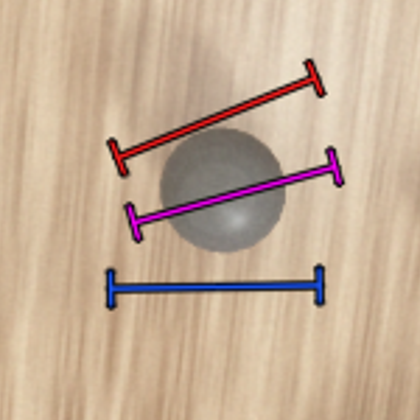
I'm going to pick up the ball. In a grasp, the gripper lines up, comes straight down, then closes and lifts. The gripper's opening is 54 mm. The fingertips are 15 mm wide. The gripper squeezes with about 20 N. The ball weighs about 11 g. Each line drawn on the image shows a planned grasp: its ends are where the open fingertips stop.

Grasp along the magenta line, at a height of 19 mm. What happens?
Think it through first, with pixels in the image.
Open fingertips: (133, 222) and (335, 167)
Way in: clear.
The fingers overlap it by 14 mm from their tips.
Width at the pads: 31 mm
Once gripped, the pads press on it about 10° from head-on.
Weight: about 11 g
Center of mass: (223, 190), 2 mm horizontally from the middle of where it's gripped
The pads can hold that.
Answer: It's held firmly, and lifts cleanly.
